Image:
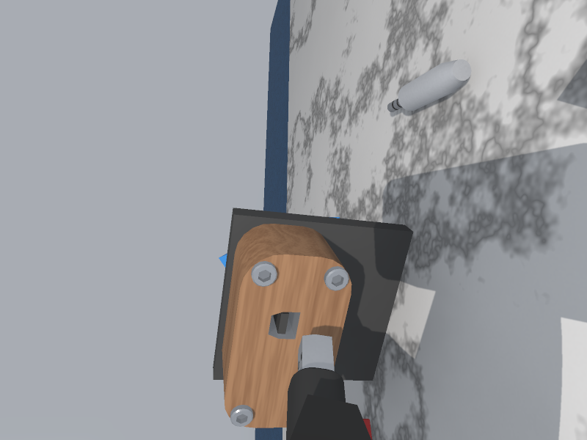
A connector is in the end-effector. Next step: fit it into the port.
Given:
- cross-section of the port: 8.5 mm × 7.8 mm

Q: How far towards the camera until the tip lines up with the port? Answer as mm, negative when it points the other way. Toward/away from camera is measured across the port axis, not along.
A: 2.2
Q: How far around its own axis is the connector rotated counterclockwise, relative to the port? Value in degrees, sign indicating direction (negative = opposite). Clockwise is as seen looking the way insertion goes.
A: 0.0
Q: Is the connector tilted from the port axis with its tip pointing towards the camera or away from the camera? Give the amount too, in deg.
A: towards, 9.7 degrees
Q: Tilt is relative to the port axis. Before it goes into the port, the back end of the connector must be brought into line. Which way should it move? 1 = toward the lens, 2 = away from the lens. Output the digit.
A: 1
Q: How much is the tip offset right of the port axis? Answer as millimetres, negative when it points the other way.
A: 6.0
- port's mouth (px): (283, 325)
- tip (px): (314, 344)
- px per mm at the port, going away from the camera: 3.1
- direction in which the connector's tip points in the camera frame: [0.02, -0.55, 0.84]
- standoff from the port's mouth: 8.9 mm
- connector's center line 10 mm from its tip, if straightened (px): (324, 370)
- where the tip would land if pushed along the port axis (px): (306, 324)
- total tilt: 17.7 degrees
